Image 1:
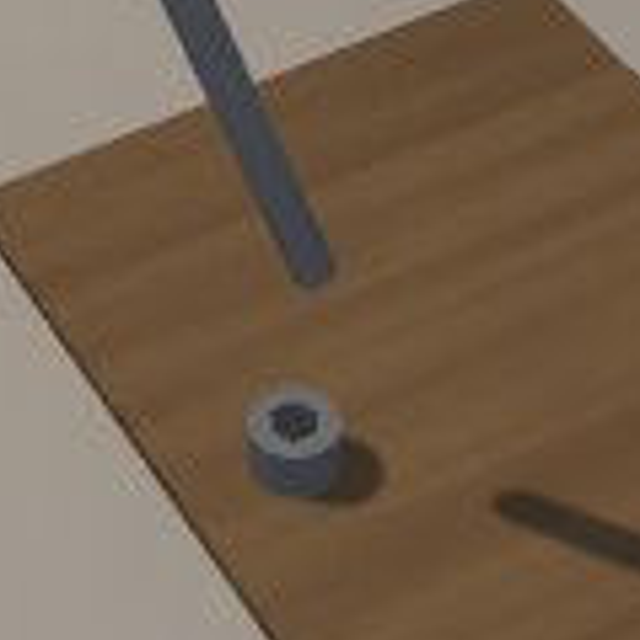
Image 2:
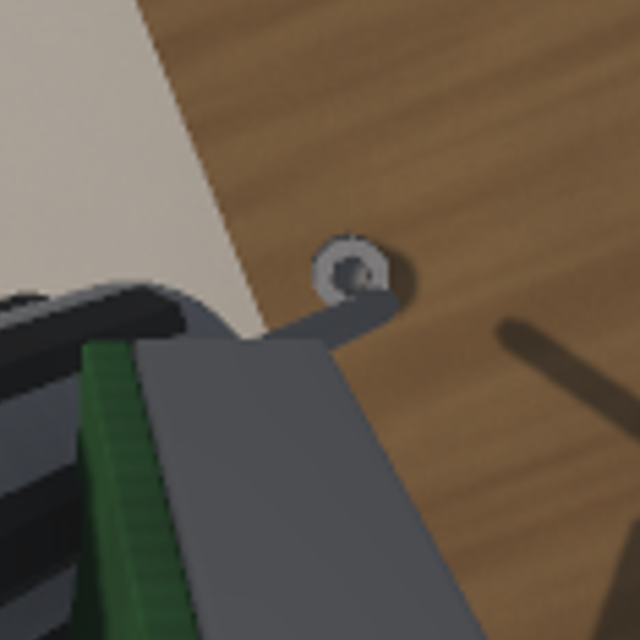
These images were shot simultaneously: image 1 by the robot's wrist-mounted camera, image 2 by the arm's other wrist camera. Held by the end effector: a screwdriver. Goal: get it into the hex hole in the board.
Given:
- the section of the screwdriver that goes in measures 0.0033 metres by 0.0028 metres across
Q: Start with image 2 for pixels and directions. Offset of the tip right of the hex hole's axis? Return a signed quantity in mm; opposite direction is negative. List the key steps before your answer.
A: Tip at (381, 304), hex hole at (351, 276)
Gap along the axis ≈ 16.9 mm
Pushed straight in, it lands at (368, 280)
Its miss has a component of 16.8 px right
Scale that way ≈ 10.92 px/mm
Offset = 16.8 / 10.92 = 1.5 mm
Answer: 1.5
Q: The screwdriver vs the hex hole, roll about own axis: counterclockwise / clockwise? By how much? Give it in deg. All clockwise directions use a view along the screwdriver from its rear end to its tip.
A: Can't tell exactly from this view: somewhere between 32° clockwise and 4° counterclockwise. A closer look or another angle would help.
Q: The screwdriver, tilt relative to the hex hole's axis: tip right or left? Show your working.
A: Tip at (381, 304)
50 mm back along its center line: (220, 378)
If it were straight, that would be at (437, 401)
The difference has a component of 215.2 px left
At about 14.88 px/mm, that's 215.2 / 14.88 = 14.5 mm
Its rear end leans asin(14.5 / 50) = 17° that way, so its tip points right
Answer: right
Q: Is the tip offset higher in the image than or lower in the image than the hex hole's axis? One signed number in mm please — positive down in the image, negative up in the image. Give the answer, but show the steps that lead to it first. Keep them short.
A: Tip at (381, 304), hex hole at (351, 276)
Gap along the axis ≈ 16.9 mm
Pushed straight in, it lands at (368, 280)
Its miss has a component of 4.4 px down in the image
Scale that way ≈ 10.63 px/mm
Offset = 4.4 / 10.63 = 0.4 mm
Answer: 0.4
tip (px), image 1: (316, 274)
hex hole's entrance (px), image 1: (294, 421)
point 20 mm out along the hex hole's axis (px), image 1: (293, 242)
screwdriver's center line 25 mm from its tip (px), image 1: (205, 37)
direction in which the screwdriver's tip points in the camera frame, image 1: [0.42, 0.67, 0.61]
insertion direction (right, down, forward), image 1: [0.14, 0.72, 0.68]
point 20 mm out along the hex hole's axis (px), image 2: (366, 304)
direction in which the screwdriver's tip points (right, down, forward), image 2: [0.42, -0.07, 0.90]
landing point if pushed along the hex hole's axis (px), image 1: (315, 424)
